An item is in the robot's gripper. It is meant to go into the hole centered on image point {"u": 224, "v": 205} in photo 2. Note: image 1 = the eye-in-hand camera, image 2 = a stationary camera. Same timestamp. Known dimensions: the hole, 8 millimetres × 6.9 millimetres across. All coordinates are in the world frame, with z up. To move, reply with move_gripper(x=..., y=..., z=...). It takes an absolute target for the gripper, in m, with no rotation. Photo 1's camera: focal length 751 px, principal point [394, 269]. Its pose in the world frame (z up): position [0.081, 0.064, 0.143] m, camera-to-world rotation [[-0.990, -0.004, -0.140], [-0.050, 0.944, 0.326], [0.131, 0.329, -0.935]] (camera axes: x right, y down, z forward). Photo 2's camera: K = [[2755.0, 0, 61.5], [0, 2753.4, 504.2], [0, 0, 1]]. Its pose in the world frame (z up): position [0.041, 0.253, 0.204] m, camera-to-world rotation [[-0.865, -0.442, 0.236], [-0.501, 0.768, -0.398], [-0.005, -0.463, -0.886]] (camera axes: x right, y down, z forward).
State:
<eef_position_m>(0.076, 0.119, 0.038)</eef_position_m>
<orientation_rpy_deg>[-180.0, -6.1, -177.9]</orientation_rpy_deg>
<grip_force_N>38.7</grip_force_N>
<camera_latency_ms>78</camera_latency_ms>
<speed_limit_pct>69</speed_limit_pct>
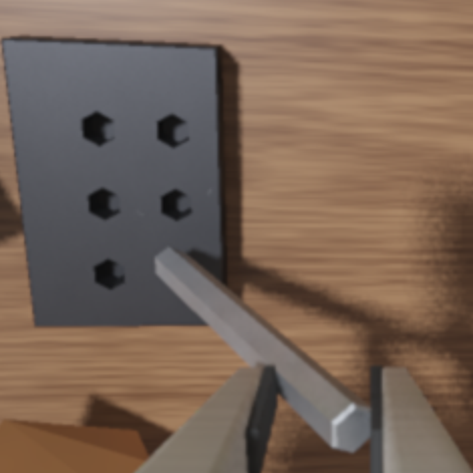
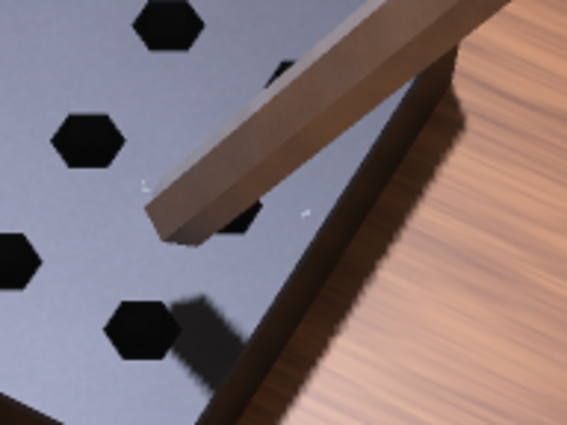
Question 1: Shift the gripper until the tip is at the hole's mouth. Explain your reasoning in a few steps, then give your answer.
Now at (0.076, 0.119, 0.038)
Move by (0.000, -0.010, -0.012)
x: 0.076 + 0.000 = 0.076
y: 0.119 - 0.010 = 0.109
z: 0.038 - 0.012 = 0.026
Answer: move_gripper(x=0.076, y=0.109, z=0.026)

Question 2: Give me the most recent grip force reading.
38.7 N

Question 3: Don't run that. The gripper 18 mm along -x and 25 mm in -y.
move_gripper(x=0.058, y=0.094, z=0.038)
